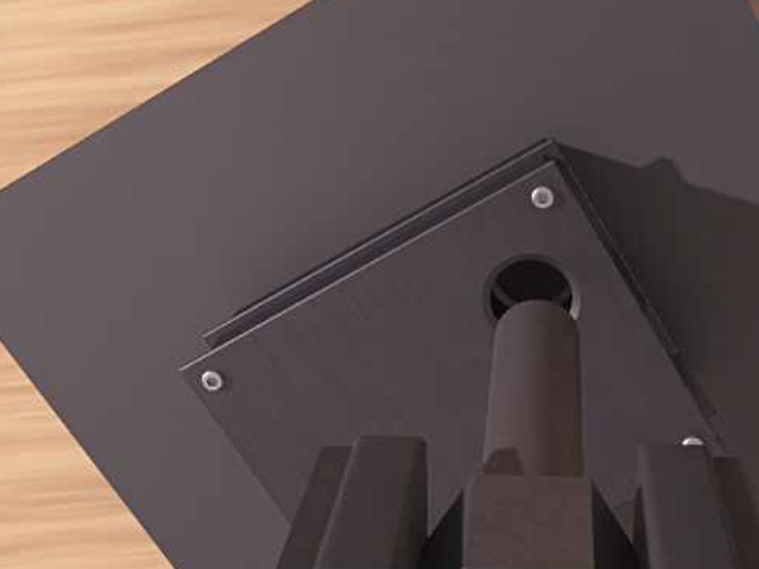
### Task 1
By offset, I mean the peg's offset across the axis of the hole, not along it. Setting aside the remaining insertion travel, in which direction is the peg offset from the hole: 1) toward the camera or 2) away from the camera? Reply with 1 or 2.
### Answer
1
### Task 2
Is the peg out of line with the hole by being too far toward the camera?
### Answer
Yes
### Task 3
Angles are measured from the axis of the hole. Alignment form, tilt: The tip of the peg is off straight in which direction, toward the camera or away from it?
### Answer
The tip is off straight by 7° toward the camera.
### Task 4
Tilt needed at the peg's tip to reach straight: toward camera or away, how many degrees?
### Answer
Away, 7°
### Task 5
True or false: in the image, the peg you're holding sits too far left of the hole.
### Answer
False
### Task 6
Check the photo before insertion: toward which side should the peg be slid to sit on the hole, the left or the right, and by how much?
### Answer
The left, 1 mm
